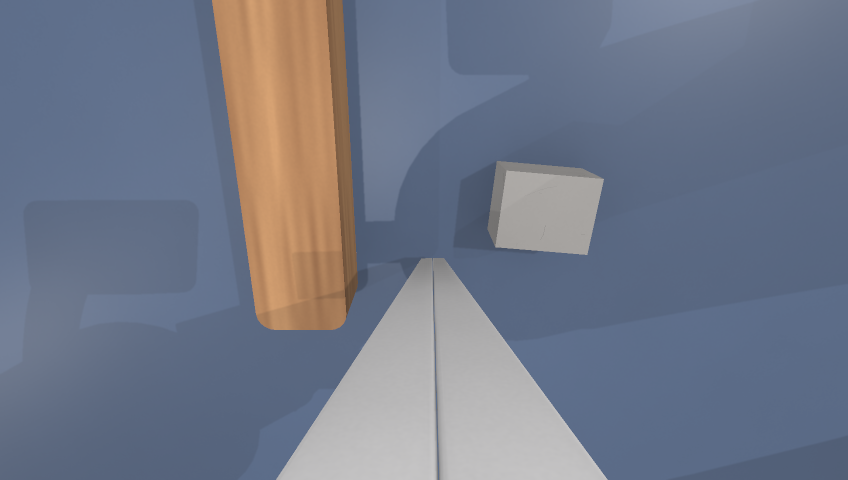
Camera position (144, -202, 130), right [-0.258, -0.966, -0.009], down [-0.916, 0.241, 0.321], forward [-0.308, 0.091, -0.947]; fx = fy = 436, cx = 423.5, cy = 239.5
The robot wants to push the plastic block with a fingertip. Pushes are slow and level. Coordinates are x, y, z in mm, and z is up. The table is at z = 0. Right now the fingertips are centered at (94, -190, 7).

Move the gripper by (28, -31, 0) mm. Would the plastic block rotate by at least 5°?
Yes
